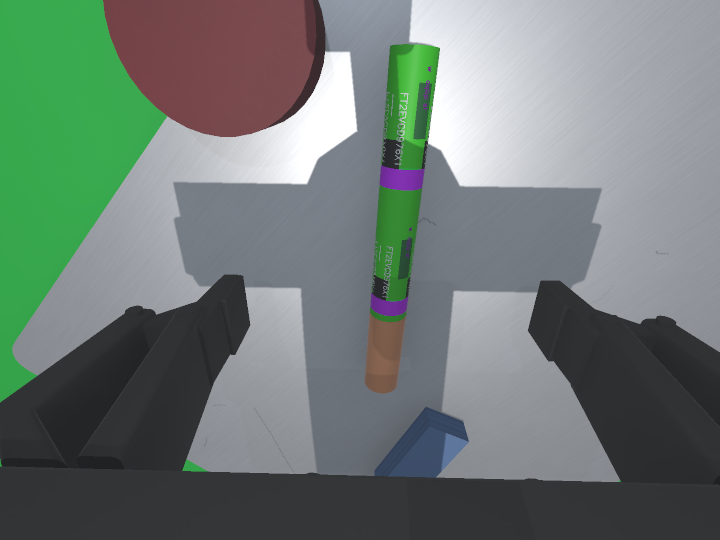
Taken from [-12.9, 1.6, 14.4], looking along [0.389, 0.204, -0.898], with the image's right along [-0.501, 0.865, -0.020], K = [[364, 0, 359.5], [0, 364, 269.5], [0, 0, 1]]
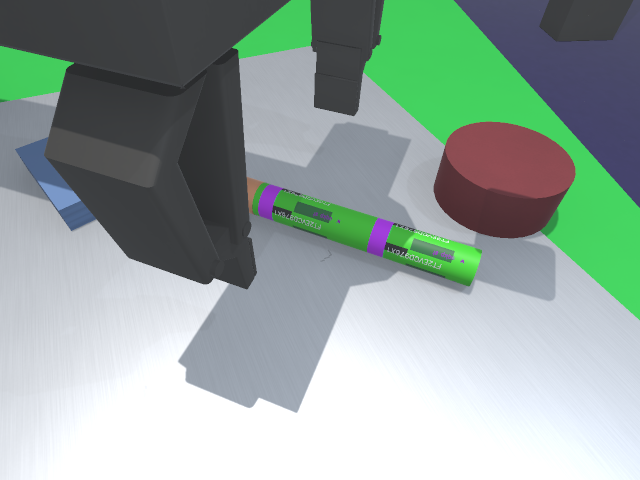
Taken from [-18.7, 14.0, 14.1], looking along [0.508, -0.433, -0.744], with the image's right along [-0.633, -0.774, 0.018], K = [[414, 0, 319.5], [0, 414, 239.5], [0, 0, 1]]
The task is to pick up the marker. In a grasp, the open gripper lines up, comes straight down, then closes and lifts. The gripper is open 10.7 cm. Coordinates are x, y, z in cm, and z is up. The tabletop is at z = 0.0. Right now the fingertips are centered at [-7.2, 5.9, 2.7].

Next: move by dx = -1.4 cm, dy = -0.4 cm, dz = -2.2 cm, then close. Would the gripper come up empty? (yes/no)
no

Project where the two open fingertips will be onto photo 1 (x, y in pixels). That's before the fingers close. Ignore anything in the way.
[266, 244] and [526, 249]

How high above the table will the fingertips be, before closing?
0.5 cm

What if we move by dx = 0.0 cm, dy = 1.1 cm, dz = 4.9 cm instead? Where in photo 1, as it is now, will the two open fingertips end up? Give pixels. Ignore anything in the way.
[231, 416] and [645, 426]

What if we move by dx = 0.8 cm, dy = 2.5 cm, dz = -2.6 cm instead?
[308, 308] and [540, 312]

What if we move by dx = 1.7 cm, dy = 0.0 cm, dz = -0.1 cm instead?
[231, 330] and [503, 336]

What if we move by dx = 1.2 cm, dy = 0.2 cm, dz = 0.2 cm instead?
[238, 327] and [517, 333]

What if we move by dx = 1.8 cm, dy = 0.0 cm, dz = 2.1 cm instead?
[208, 371] and [522, 378]
